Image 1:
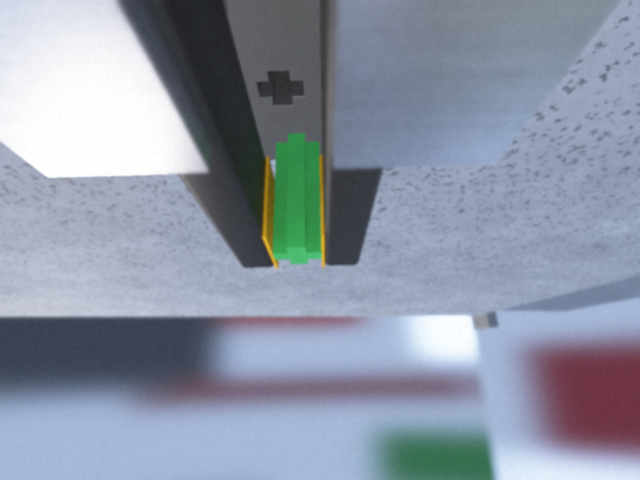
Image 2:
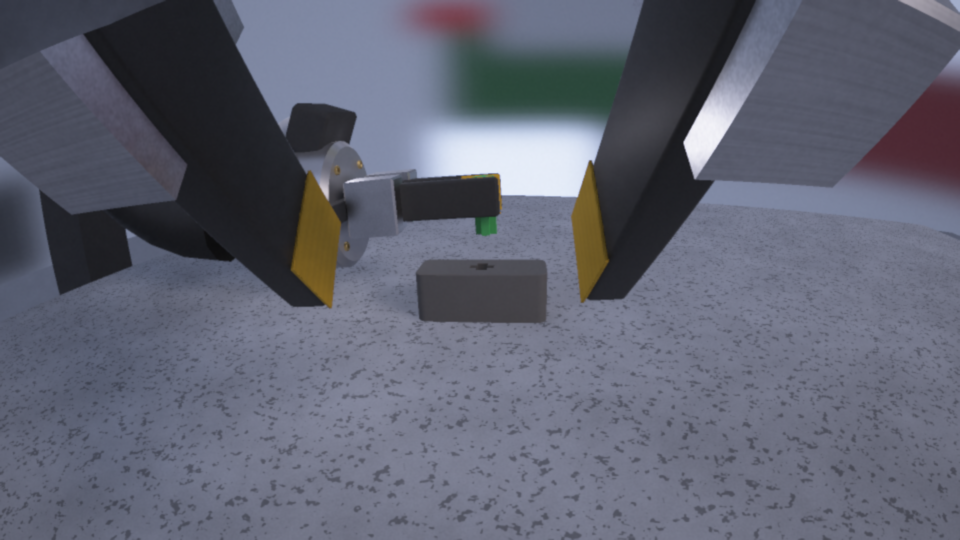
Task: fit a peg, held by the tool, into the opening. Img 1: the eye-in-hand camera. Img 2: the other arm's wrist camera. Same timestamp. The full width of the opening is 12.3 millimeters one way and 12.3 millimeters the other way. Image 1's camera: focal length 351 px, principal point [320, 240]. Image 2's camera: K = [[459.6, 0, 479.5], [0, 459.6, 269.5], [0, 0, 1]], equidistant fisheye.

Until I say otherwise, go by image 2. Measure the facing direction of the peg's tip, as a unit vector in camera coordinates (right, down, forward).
[0.07, 0.95, 0.29]
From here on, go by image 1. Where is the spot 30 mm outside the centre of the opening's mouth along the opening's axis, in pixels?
[279, 187]
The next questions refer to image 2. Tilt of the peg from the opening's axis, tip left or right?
Right
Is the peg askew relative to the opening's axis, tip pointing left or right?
Right
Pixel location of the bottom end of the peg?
[486, 233]
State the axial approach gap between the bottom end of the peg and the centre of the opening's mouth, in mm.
16.8
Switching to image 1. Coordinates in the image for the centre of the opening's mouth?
[281, 89]
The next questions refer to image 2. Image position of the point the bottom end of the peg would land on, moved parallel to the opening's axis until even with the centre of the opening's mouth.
[487, 264]
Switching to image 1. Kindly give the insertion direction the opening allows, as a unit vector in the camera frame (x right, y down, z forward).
[-0.02, -0.94, 0.35]
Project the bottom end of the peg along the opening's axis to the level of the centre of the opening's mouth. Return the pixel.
[298, 95]
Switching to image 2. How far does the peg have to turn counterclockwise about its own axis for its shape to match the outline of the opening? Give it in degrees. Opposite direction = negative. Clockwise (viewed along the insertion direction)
0
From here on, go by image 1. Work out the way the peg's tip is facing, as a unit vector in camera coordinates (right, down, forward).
[-0.02, -0.92, 0.39]
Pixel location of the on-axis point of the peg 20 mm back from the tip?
[298, 216]
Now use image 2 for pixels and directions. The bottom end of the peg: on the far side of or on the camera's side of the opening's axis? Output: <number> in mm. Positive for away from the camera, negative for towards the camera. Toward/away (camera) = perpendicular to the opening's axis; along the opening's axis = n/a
4.1
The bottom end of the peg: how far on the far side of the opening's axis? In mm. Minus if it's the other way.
4.1
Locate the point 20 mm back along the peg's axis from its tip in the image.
[484, 195]
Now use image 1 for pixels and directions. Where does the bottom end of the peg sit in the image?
[298, 147]
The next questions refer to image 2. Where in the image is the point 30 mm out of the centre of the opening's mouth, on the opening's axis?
[480, 210]
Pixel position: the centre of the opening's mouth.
[482, 266]
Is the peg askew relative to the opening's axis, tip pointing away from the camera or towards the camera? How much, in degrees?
0 deg
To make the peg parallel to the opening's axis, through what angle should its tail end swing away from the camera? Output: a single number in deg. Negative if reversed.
0
